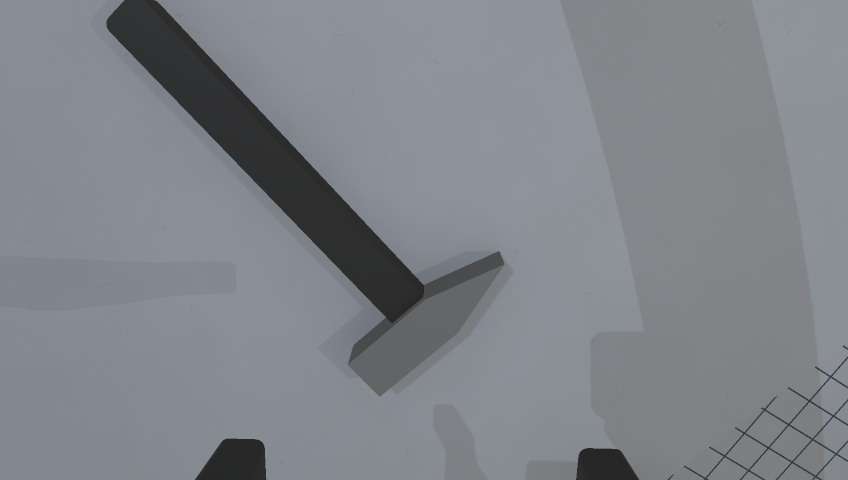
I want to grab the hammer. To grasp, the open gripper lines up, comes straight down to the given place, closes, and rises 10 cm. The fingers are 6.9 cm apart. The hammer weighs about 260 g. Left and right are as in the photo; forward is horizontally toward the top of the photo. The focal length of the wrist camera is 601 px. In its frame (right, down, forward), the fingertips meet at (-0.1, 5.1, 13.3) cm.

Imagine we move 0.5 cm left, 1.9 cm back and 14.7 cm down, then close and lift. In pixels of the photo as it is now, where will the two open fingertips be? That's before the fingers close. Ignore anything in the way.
(340, 308) and (488, 312)

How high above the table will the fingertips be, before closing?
0.7 cm

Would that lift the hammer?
Yes.
